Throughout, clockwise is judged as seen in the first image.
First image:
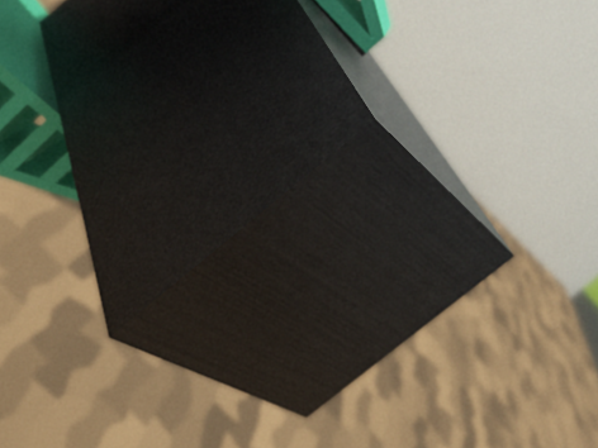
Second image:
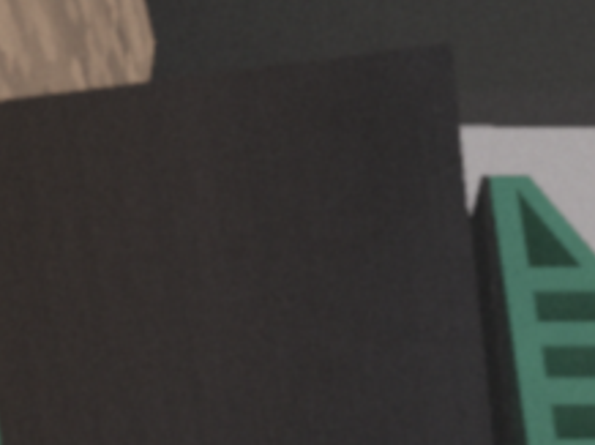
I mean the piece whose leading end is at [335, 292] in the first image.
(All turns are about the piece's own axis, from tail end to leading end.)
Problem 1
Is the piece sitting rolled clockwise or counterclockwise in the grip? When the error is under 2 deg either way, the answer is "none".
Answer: Clockwise
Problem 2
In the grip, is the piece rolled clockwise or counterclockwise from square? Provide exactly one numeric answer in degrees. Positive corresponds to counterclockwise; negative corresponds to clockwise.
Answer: -7
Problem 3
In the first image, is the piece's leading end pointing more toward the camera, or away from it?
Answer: Toward
